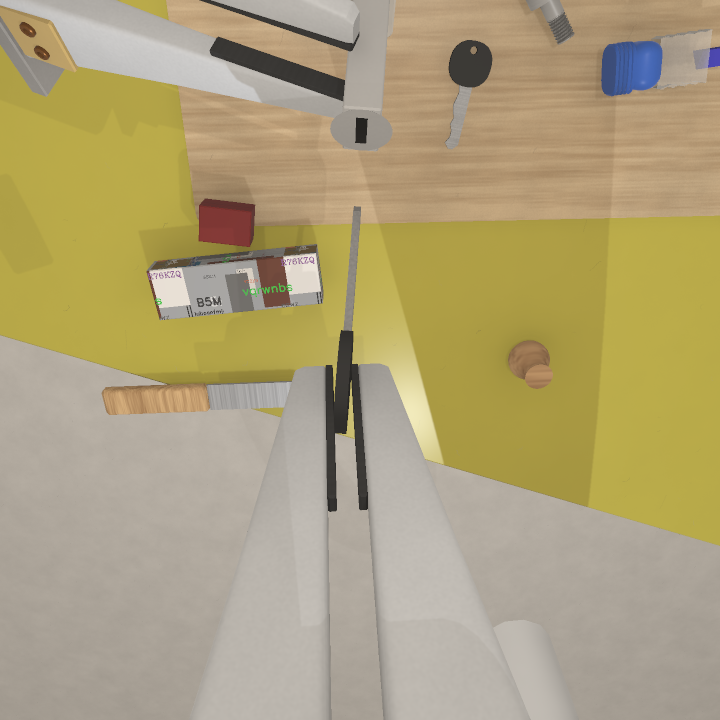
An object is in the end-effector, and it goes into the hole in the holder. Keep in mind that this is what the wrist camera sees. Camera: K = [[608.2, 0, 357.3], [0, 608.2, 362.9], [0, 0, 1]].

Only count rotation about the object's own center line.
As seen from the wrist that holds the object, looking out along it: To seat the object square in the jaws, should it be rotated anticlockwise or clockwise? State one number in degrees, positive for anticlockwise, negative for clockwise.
0.0
